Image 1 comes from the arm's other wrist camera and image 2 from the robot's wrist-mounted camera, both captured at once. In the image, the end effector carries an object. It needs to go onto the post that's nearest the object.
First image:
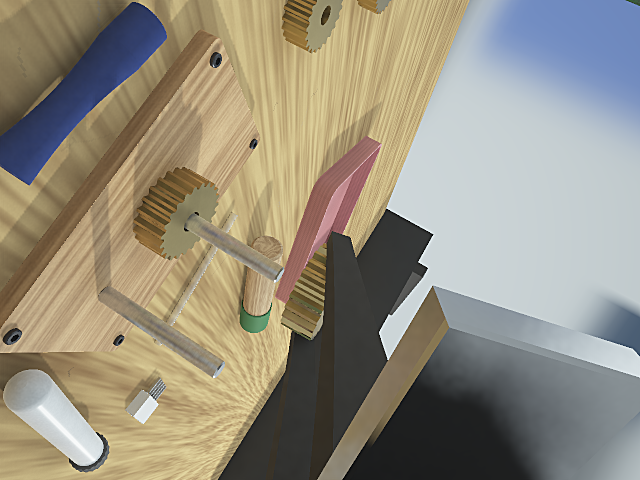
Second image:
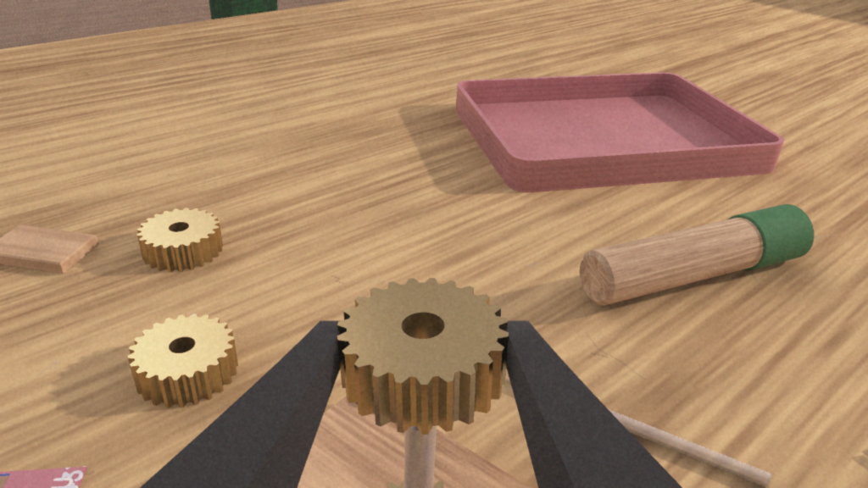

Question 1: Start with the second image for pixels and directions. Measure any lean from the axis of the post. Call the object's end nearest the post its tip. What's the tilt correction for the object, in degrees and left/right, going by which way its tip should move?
2° left
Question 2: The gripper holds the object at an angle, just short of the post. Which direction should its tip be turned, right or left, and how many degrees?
Left, 2 degrees
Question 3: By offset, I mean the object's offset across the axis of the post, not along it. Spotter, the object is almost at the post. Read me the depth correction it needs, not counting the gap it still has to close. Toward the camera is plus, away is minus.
+4 mm
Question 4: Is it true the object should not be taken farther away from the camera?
Yes
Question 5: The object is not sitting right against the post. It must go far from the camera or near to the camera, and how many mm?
Near to the camera, by 4 mm.
